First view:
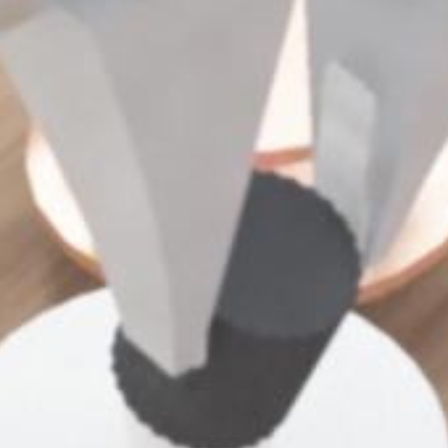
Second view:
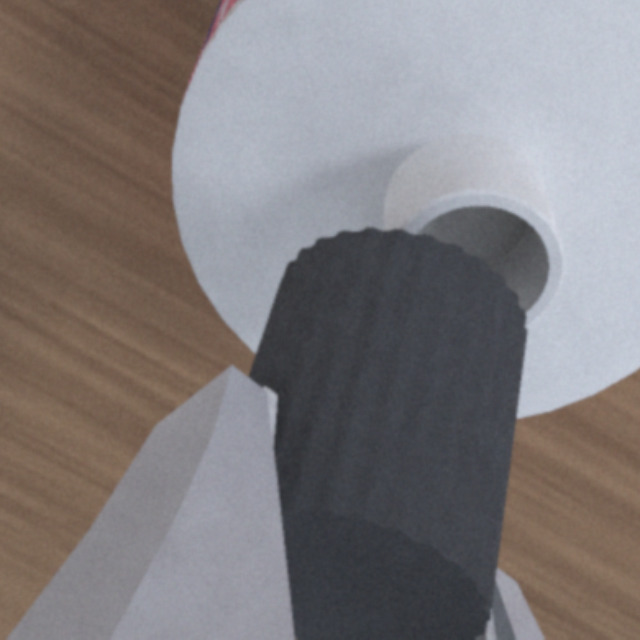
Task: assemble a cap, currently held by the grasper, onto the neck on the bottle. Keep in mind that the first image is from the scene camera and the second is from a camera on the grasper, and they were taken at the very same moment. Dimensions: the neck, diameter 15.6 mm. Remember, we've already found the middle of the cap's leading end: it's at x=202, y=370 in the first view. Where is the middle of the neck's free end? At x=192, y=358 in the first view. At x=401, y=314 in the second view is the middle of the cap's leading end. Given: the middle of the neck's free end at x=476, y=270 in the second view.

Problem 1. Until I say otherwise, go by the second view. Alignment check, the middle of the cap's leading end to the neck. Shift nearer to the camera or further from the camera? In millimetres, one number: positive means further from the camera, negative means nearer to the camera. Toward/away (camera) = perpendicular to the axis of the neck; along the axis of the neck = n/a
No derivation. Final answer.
-1
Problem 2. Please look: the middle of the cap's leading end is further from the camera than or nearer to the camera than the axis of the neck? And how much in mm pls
further, 1 mm
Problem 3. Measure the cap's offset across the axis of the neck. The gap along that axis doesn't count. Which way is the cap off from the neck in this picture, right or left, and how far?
Left, 7 mm
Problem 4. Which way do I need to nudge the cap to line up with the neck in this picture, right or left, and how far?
Right, 7 mm
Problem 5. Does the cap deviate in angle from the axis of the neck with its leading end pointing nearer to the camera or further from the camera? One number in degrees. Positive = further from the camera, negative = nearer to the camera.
-17
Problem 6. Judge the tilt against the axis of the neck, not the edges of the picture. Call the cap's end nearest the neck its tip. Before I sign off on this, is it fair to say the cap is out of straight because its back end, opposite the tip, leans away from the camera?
Yes
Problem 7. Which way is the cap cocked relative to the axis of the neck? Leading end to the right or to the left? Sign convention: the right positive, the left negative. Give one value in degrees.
14
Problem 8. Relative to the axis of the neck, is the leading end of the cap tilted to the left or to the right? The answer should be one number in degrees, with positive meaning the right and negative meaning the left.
14
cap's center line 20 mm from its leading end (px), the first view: x=255, y=274
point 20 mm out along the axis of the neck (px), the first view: x=189, y=226
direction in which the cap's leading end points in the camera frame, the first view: [-0.24, 0.58, 0.77]
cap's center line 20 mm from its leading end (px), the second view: x=351, y=531
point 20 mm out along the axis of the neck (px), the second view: x=501, y=417
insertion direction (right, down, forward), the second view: [0.01, -0.43, 0.90]
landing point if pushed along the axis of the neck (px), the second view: x=399, y=284
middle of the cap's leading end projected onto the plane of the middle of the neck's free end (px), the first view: x=202, y=401
